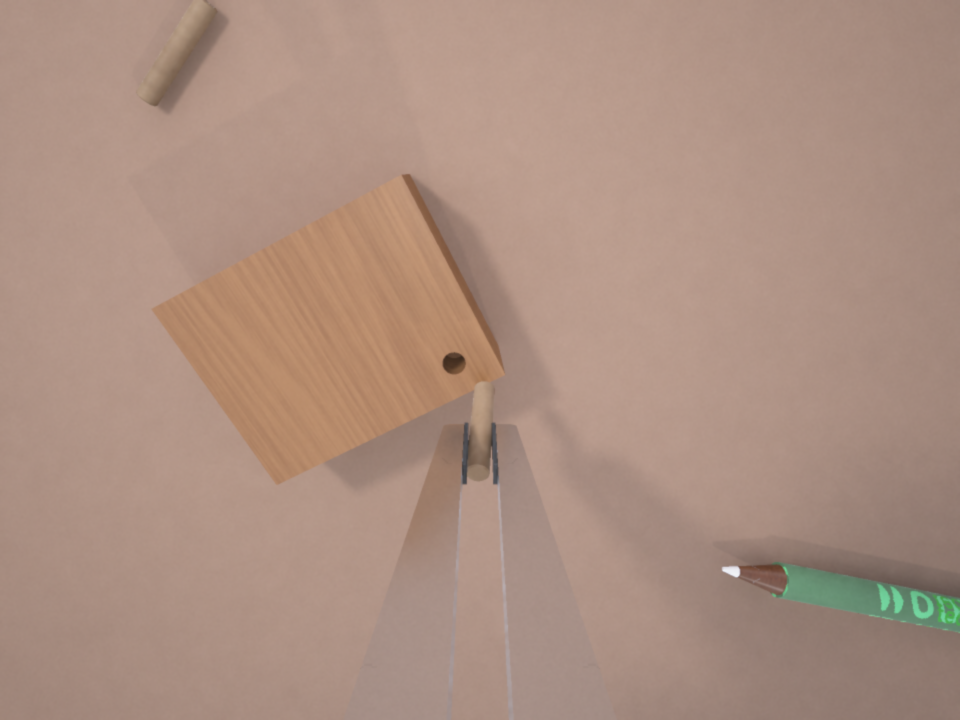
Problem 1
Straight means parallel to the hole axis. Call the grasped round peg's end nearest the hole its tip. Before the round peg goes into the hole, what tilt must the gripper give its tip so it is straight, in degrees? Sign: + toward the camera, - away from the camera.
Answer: -18°
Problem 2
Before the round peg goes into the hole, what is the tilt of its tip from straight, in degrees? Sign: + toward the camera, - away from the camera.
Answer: +18°
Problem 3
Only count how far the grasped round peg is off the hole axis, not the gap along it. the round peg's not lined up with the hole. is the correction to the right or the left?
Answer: to the left
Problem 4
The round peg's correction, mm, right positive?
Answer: -7.2 mm
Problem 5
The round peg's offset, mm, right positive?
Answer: 7.2 mm
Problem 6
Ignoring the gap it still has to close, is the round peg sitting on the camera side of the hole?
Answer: No
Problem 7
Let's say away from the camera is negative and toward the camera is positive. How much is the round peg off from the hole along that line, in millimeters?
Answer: -6.1 mm
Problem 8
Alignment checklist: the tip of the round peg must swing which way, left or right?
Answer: left
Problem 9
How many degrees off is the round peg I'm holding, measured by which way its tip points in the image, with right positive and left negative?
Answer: 7°
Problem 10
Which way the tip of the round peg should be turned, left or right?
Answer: It should be turned to the left.
